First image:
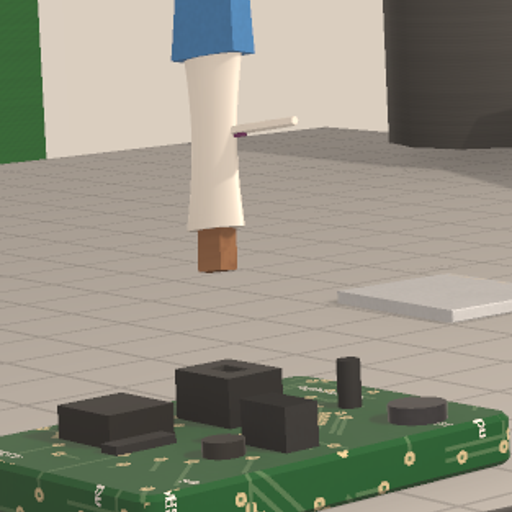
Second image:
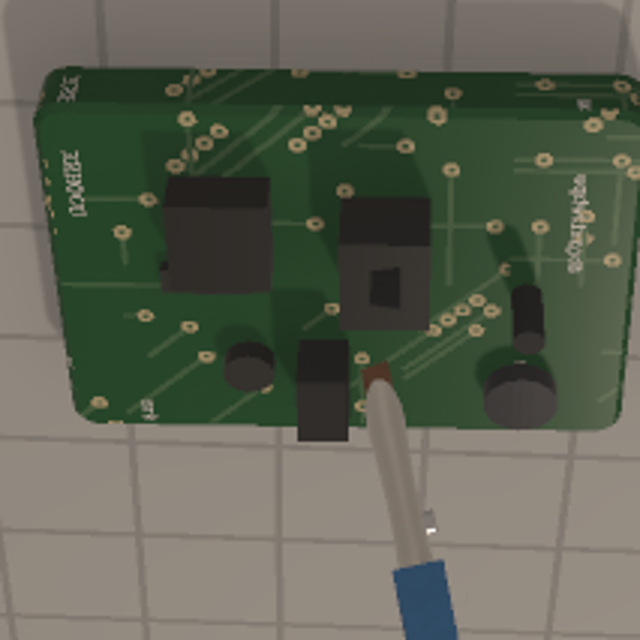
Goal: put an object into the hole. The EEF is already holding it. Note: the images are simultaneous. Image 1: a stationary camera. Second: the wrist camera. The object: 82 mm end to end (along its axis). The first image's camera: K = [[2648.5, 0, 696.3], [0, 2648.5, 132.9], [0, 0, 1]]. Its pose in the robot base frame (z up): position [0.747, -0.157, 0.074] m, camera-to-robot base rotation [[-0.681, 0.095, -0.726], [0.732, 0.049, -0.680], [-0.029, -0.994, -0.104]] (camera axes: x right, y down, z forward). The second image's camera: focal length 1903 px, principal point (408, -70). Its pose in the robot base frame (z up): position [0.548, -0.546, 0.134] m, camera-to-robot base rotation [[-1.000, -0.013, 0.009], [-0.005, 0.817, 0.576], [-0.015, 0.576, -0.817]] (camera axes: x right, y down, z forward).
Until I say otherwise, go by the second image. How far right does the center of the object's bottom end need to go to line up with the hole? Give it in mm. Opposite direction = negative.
0.3
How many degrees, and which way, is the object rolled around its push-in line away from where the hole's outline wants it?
8° counterclockwise.
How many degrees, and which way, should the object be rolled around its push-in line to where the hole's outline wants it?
8° clockwise.
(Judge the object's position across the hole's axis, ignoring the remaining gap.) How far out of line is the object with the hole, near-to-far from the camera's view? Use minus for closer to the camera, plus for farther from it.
-1.1 mm
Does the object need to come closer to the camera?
No.
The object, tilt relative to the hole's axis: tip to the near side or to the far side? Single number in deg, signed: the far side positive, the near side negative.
10
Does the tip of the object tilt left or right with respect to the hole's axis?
left
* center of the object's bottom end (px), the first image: (216, 271)
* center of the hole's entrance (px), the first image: (228, 368)
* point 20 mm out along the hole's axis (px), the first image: (220, 208)
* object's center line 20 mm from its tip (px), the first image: (213, 111)
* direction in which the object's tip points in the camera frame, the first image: [0.04, 0.99, -0.13]
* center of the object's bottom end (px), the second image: (377, 384)
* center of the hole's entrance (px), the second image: (384, 288)
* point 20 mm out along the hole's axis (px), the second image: (378, 467)
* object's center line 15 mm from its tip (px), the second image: (403, 507)
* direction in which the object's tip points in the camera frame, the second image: [-0.15, -0.42, 0.89]
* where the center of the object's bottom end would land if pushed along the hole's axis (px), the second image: (381, 280)
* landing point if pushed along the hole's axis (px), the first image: (221, 368)
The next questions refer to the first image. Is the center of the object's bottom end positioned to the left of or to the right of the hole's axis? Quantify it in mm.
0.9 mm left
